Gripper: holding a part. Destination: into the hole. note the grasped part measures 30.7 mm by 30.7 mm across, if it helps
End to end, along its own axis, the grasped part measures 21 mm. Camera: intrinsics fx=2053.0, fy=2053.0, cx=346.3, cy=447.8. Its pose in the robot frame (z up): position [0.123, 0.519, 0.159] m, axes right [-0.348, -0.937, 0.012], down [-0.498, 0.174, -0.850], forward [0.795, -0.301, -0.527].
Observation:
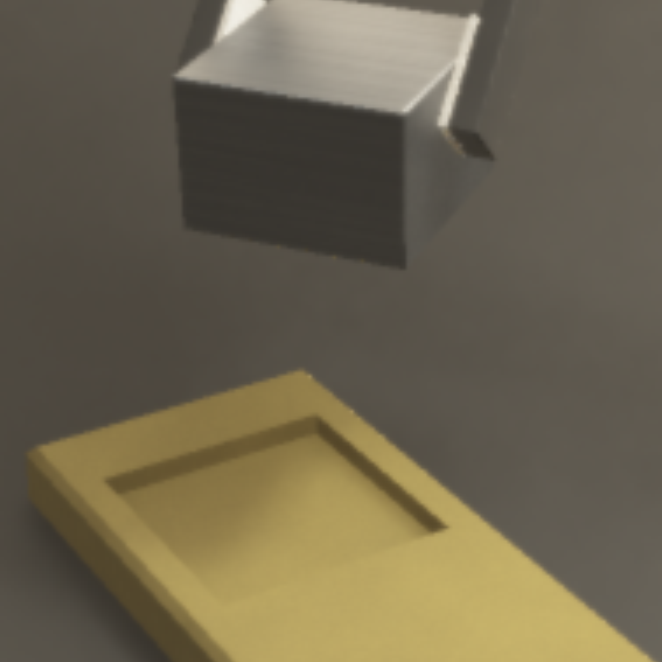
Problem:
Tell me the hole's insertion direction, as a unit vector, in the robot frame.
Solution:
[0.00, 0.00, -1.00]

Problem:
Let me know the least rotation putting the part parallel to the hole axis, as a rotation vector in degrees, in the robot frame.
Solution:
[2, 1, 0]

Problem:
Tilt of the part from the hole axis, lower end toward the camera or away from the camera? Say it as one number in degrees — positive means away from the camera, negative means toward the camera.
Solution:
1

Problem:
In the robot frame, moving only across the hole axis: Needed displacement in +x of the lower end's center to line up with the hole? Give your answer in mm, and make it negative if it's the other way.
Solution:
-13.8

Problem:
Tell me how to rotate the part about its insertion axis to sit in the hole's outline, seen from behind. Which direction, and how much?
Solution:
Clockwise, 34 degrees

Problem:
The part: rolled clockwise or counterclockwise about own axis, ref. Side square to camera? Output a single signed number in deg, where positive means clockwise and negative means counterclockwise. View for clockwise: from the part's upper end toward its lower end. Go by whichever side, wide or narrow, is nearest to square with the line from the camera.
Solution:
25

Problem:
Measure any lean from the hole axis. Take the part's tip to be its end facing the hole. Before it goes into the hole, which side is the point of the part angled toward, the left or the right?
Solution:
It's angled toward the right.

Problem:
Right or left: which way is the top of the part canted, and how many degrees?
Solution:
Left, 2 degrees

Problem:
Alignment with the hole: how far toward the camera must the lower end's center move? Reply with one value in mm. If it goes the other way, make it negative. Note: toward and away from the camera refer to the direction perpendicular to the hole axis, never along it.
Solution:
17.8

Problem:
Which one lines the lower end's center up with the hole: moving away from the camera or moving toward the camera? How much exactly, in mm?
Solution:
17.8 mm toward
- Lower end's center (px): [342, 198]
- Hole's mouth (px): [273, 503]
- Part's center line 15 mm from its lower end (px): [339, 91]
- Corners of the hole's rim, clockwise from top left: [102, 479], [316, 414], [449, 527], [223, 606]
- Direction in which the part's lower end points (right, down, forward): [0.02, 0.84, 0.55]
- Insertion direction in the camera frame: [-0.01, 0.85, 0.53]
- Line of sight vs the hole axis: 57 degrees
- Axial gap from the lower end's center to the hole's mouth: 36.0 mm
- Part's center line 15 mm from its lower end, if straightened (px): [343, 90]
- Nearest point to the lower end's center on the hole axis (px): [271, 259]
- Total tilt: 2 degrees
